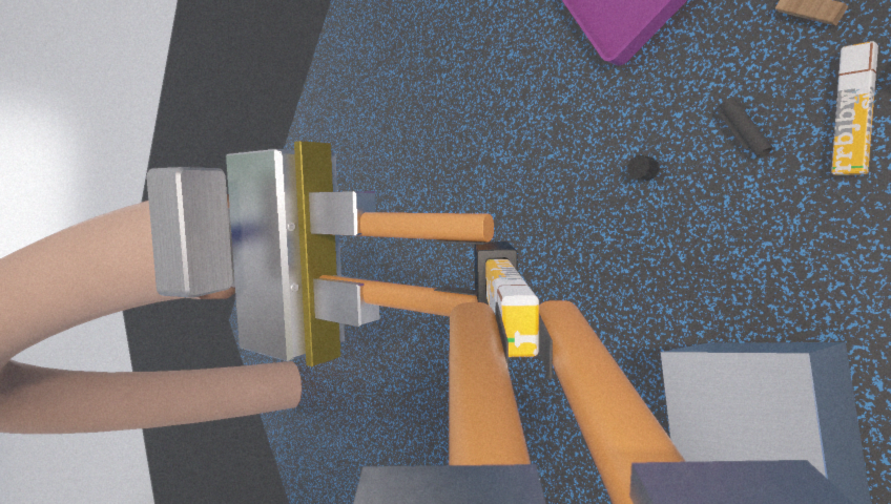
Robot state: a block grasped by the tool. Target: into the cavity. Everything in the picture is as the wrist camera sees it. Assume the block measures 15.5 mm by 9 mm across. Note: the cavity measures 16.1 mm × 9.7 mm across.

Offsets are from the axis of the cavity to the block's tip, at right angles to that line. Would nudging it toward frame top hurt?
Yes
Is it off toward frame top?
Yes
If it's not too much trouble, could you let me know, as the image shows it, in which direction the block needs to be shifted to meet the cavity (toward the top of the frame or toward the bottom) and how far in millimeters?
Toward the bottom of the frame, 1.0 mm
